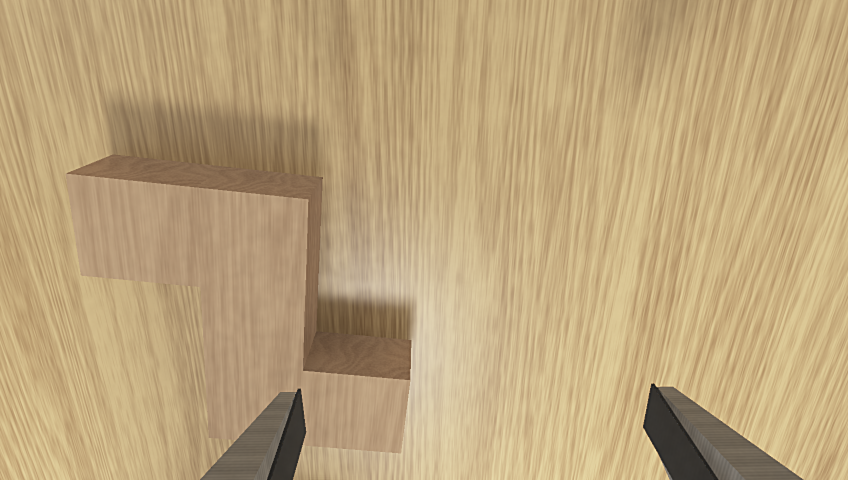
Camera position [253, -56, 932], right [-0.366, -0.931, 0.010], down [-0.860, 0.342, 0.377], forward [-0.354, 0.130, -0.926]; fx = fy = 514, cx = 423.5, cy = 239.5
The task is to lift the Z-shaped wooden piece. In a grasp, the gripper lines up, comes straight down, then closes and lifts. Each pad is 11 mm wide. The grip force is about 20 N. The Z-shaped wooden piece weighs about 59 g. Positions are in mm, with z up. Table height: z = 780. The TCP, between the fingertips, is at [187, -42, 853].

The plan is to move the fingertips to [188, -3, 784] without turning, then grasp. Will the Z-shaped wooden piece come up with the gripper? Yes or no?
No
